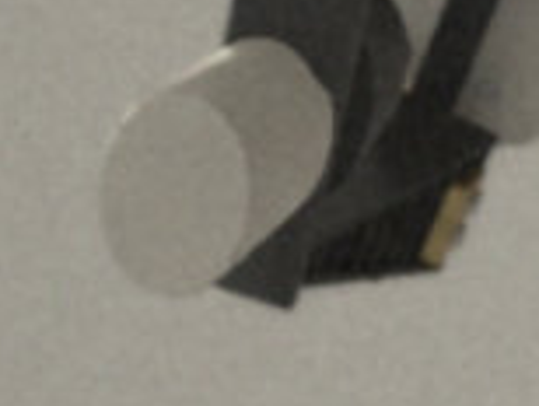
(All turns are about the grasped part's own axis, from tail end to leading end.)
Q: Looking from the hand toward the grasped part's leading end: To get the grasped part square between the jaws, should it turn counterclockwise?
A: Yes
